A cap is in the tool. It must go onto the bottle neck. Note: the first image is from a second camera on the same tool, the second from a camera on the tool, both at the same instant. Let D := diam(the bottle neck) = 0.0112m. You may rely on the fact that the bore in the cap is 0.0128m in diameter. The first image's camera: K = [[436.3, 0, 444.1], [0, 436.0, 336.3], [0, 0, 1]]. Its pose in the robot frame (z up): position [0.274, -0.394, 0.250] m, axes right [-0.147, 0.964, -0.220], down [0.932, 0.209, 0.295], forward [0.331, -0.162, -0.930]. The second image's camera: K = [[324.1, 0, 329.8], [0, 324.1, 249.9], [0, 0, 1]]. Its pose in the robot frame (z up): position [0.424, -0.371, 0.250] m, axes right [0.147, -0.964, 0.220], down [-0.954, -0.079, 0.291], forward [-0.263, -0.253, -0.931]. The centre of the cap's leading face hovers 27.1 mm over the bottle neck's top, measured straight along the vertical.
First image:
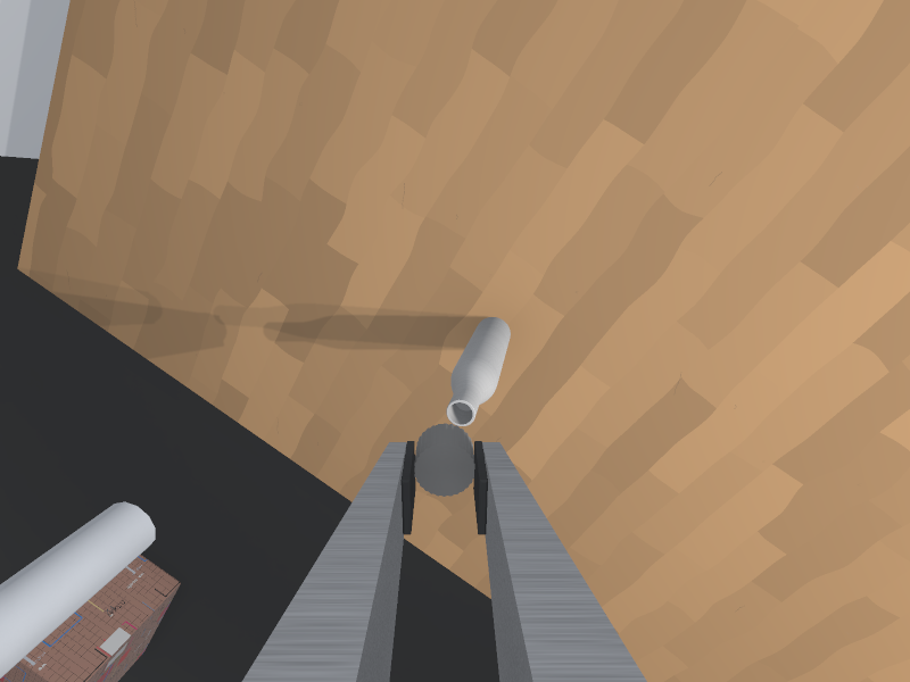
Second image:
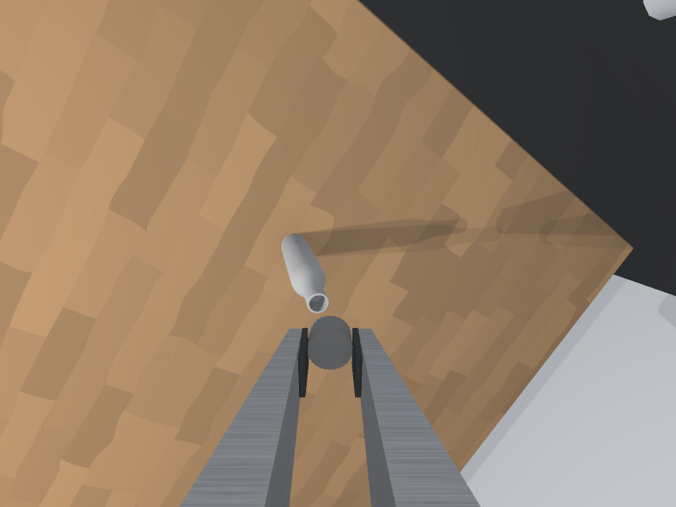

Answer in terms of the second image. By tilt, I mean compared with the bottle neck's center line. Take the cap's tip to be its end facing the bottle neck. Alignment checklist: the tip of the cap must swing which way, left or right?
left
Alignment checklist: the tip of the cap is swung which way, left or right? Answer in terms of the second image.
right
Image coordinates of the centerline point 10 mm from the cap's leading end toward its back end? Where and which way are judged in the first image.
(444, 467)
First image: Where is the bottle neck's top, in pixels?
(460, 413)
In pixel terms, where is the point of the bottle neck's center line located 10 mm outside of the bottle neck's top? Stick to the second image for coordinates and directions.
(322, 312)
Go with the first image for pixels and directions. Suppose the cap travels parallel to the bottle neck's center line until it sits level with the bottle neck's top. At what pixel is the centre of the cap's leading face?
(460, 410)
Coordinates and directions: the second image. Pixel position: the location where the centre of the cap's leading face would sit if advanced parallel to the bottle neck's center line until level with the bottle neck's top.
(318, 305)
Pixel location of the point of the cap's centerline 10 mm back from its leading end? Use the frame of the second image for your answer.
(330, 348)
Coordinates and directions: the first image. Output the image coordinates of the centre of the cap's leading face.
(444, 448)
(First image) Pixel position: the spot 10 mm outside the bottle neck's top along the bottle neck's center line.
(455, 426)
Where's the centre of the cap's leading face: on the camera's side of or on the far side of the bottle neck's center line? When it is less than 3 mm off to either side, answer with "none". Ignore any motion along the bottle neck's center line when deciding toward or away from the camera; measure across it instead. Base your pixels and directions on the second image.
none
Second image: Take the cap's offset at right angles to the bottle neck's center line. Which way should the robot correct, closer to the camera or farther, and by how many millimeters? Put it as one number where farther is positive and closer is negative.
-1.3 mm
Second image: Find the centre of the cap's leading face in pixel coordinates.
(330, 334)
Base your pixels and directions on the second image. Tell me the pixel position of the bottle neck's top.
(318, 303)
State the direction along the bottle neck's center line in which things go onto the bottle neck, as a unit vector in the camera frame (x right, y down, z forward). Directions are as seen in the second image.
[-0.22, -0.29, 0.93]
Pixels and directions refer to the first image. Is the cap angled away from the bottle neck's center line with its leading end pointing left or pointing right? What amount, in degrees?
left, 12°
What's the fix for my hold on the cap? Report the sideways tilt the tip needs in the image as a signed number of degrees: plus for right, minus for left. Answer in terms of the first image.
12°
